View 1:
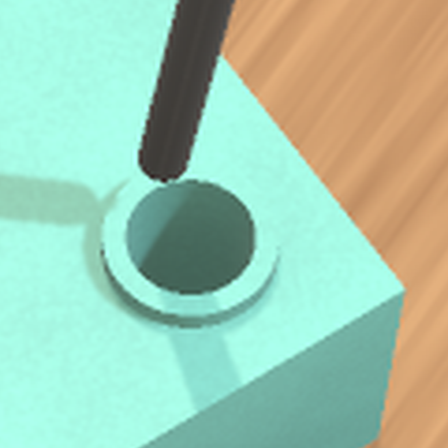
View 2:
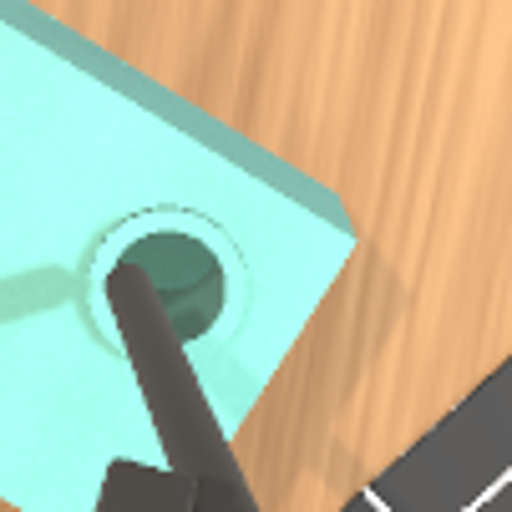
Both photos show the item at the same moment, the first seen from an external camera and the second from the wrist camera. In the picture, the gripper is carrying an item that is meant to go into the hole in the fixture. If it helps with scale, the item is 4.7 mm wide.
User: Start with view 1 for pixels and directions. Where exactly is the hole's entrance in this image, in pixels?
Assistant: (190, 237)

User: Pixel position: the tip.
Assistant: (163, 159)

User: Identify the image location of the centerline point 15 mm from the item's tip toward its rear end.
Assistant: (183, 82)

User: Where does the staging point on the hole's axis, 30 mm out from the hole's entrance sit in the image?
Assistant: (203, 71)

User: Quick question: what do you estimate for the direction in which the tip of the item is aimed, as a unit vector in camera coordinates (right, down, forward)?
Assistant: [-0.02, 0.36, 0.93]

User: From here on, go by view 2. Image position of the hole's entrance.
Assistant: (167, 288)

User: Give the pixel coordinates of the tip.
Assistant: (127, 286)

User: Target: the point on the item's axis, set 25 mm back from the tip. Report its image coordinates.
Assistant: (150, 340)

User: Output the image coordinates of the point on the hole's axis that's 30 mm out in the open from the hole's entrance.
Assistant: (166, 351)

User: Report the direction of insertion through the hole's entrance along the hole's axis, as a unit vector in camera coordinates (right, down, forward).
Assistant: [-0.06, -0.21, 0.98]

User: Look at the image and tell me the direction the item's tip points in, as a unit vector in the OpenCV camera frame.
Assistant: [-0.17, -0.21, 0.96]

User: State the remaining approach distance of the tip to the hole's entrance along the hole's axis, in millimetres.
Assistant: 8.7 mm

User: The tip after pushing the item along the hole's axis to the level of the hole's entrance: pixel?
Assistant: (129, 270)

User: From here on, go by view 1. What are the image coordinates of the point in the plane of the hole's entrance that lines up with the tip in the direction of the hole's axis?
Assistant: (160, 205)

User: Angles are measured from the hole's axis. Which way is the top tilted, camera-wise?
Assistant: Toward the camera.

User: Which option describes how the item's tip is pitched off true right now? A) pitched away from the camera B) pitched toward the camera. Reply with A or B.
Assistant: A

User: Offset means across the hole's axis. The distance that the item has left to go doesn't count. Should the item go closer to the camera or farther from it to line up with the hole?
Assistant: Closer

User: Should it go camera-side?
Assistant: Yes.

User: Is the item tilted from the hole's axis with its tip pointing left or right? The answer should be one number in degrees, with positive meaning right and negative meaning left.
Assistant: -5

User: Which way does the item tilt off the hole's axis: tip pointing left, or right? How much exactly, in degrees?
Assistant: 5° left

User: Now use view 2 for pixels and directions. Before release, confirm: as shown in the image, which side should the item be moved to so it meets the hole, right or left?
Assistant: Right
